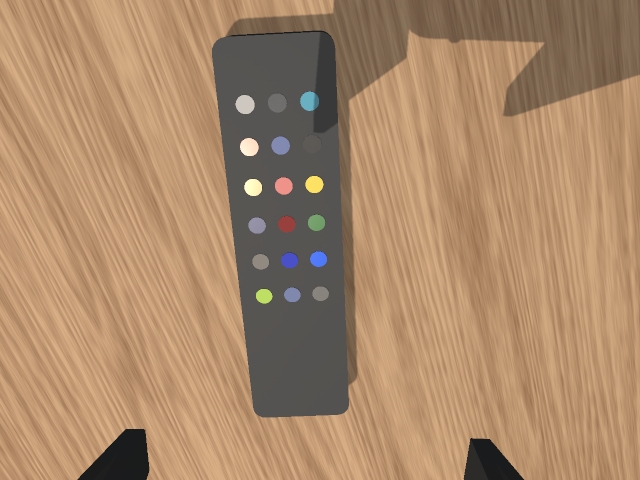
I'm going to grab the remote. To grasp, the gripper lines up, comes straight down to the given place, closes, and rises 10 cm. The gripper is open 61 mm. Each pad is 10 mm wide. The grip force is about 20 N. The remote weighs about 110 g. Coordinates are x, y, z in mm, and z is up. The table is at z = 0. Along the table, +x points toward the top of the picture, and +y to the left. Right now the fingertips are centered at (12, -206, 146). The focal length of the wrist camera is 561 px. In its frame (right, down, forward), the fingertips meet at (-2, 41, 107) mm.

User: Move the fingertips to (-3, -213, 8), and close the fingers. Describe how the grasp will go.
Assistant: A finger hits the remote on the way in.

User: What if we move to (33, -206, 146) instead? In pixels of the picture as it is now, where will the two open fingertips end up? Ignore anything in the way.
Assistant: (133, 357) and (478, 366)

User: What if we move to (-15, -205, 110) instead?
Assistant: (194, 430) and (420, 436)

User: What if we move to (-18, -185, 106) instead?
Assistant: (127, 429) and (348, 435)
